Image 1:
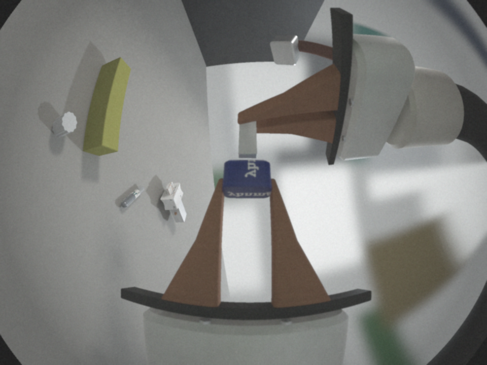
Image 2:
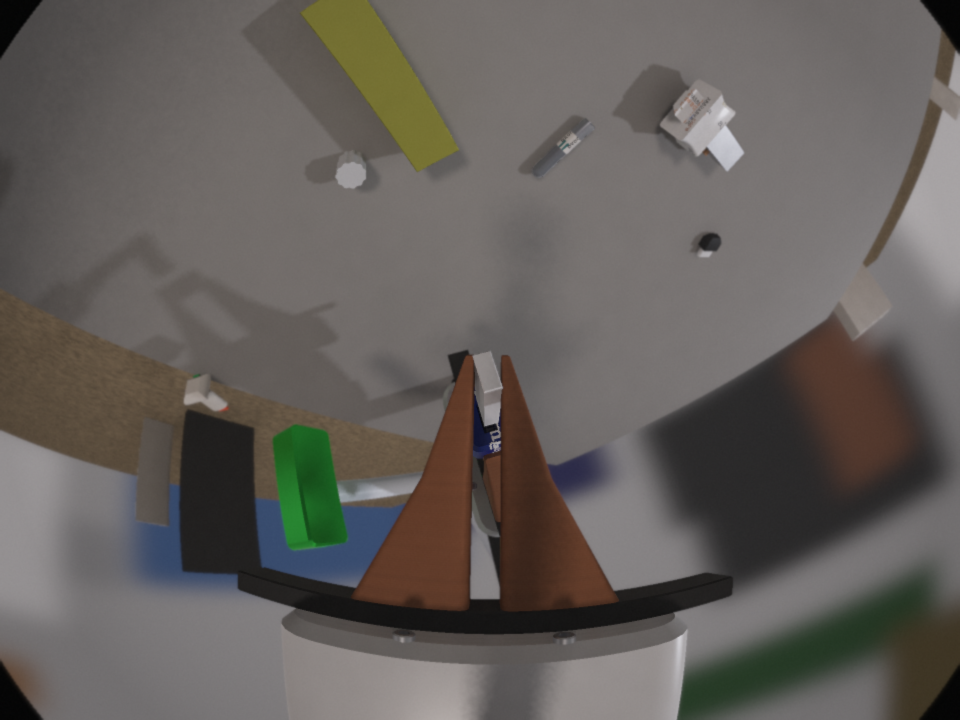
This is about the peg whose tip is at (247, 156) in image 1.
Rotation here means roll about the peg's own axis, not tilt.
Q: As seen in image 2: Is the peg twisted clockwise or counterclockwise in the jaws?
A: counterclockwise

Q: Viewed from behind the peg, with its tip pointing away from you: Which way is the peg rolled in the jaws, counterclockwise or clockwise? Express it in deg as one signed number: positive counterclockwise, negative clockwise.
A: 17
